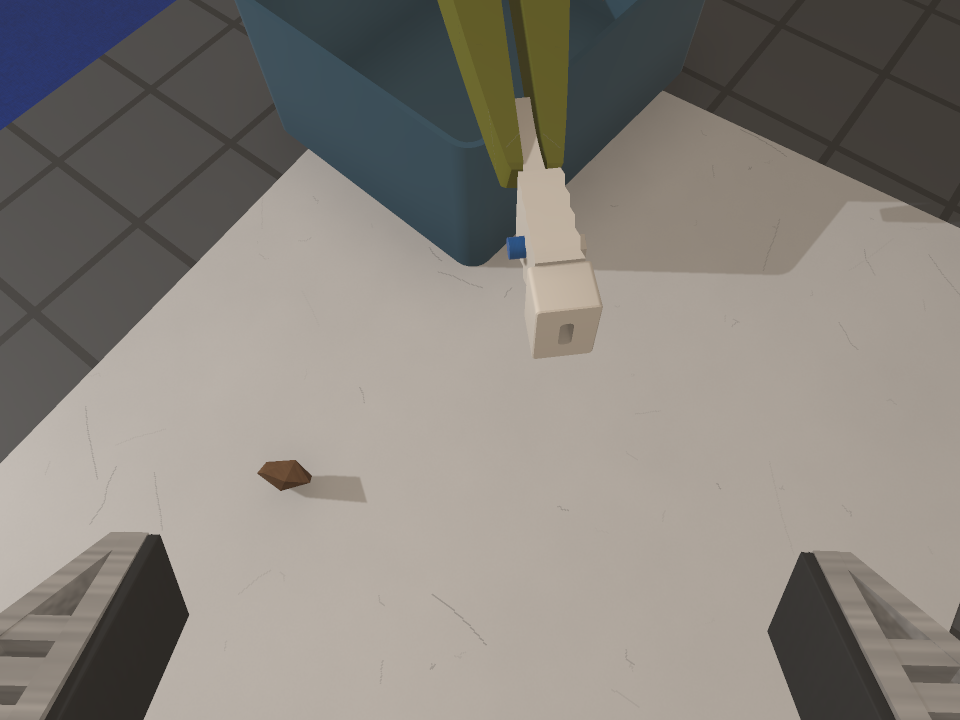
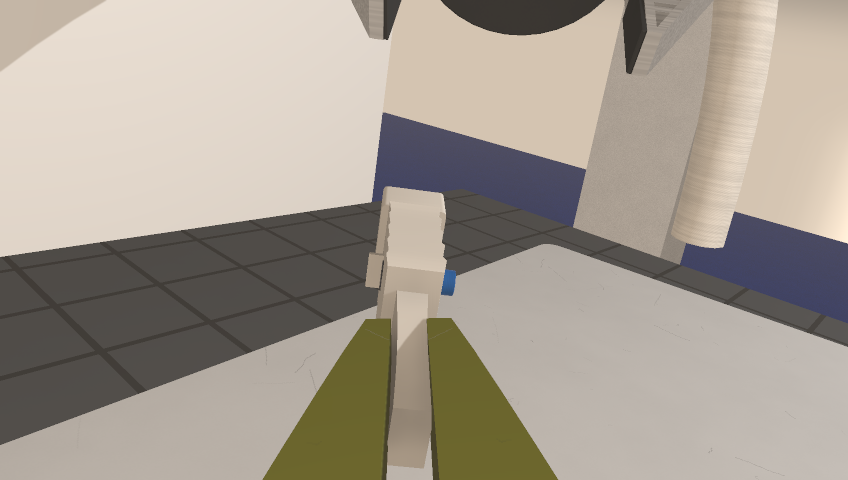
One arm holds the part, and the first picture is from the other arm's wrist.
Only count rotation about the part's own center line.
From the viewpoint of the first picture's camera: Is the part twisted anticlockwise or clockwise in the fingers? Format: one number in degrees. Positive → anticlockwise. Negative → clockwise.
8
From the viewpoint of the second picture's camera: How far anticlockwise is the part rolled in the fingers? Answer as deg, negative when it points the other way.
-8
